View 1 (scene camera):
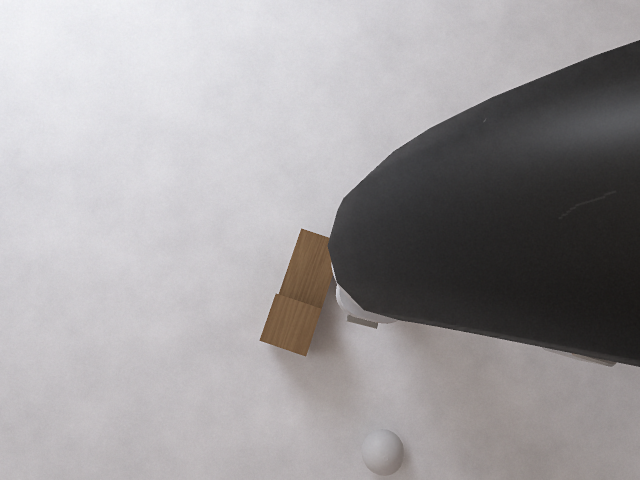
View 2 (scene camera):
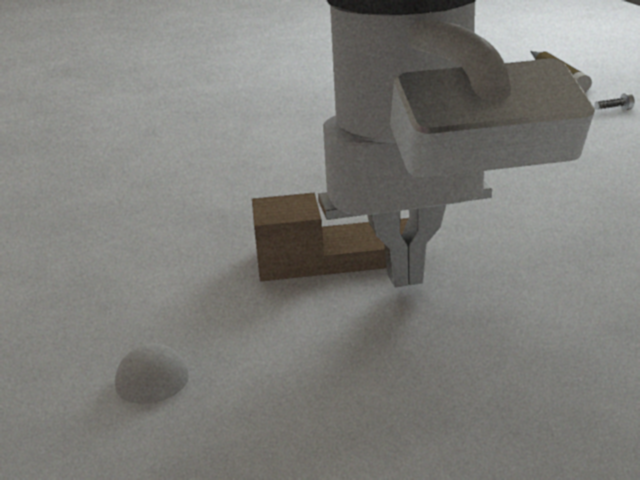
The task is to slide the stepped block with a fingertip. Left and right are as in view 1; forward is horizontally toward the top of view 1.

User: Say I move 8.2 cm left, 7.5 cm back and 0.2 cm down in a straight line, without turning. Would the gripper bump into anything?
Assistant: Yes
